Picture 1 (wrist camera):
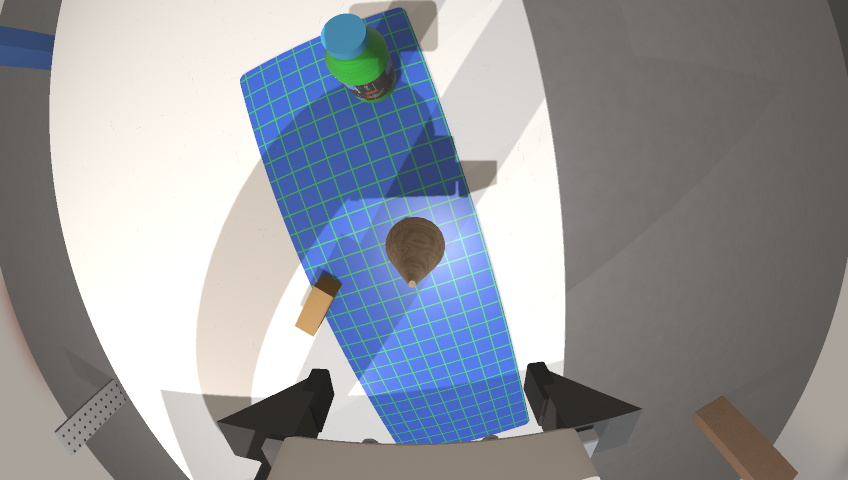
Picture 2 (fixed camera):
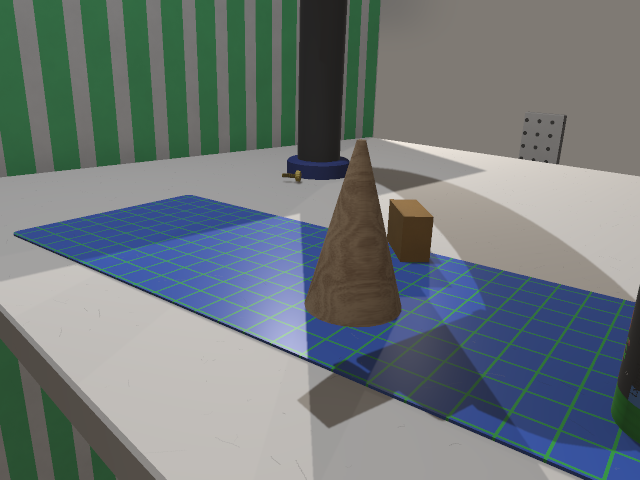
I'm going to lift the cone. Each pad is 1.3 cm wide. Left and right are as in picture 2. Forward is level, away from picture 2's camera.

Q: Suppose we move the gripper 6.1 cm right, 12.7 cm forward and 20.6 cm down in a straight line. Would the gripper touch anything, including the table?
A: No
